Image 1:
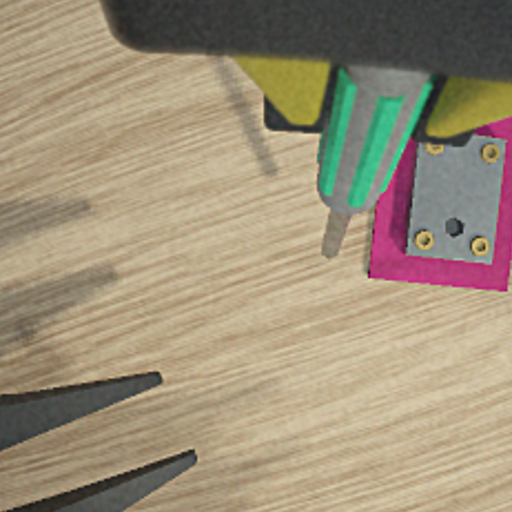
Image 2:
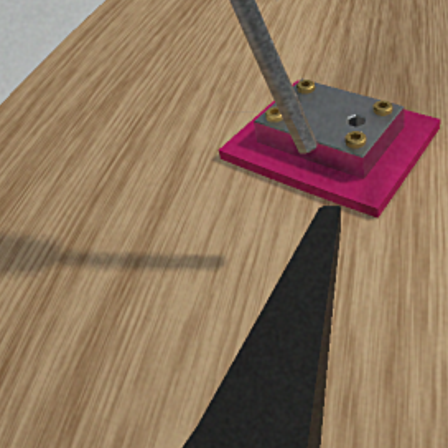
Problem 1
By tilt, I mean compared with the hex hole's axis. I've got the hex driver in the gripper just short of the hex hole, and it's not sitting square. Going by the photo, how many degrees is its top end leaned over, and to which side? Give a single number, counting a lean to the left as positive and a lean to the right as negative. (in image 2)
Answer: 17.5°
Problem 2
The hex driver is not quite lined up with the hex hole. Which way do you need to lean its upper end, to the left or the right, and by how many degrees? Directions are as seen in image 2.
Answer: To the right, 17.5°
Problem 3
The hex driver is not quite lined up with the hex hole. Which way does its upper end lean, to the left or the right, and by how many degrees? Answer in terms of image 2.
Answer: To the left, 17.5°
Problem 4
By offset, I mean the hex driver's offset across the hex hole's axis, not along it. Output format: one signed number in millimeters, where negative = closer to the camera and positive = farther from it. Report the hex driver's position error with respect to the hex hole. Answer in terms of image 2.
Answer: -40.7
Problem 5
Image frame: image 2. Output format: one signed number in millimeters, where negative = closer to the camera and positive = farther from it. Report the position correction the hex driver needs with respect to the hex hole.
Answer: 40.7
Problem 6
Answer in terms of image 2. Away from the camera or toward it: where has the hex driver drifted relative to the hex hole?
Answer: Toward it
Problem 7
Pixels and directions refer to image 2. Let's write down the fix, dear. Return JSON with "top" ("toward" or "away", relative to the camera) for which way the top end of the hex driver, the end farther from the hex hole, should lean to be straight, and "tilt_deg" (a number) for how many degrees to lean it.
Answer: {"top": "toward", "tilt_deg": 11.0}
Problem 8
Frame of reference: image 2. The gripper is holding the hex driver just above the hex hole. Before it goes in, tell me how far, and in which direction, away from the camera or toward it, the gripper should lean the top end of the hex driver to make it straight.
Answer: 11.0 degrees, toward the camera
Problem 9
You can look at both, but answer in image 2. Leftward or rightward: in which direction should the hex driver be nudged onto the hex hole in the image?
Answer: Rightward
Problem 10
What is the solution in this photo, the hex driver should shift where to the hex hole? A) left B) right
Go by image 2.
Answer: B
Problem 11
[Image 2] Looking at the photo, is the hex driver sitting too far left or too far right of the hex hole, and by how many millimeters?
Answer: Too far left, 14.1 mm
